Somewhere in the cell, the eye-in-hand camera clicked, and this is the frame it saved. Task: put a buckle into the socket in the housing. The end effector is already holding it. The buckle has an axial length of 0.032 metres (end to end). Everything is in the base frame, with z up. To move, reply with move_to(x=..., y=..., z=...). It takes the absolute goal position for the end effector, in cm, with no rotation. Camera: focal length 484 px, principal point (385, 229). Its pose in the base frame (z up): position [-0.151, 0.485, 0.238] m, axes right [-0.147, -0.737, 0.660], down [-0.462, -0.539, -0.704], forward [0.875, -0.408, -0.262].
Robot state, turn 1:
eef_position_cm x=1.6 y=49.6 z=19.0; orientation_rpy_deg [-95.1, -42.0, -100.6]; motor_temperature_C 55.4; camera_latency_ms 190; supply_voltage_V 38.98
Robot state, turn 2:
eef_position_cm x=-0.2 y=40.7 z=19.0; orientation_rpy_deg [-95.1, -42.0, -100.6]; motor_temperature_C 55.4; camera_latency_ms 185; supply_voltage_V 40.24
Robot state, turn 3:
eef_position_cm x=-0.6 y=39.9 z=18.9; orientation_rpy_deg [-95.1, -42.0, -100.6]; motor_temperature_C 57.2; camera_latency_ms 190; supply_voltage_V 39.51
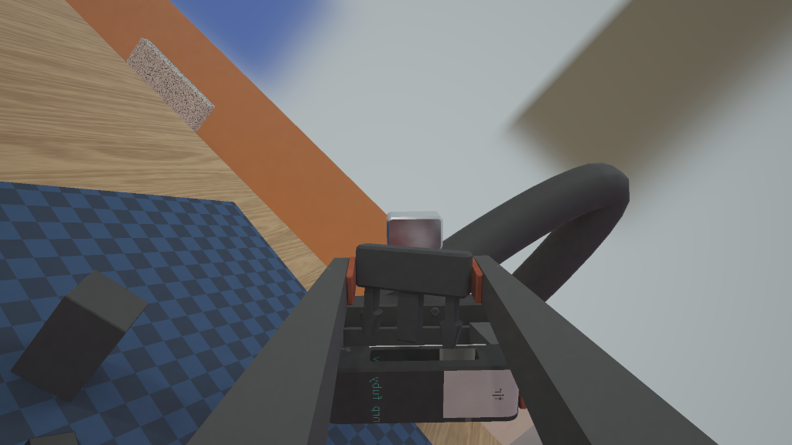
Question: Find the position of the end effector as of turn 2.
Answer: x=-0.2 y=40.7 z=19.0

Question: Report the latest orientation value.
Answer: [-95.1, -42.0, -100.6]

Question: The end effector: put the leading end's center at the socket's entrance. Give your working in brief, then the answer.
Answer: Now at x=-0.6 y=39.9 z=18.9
Move by x=-0.6 y=-0.5 z=0.1
x: -0.6 - 0.6 = -1.2
y: 39.9 - 0.5 = 39.4
z: 18.9 + 0.1 = 19.0
=> move_to(x=-1.2, y=39.4, z=19.0)
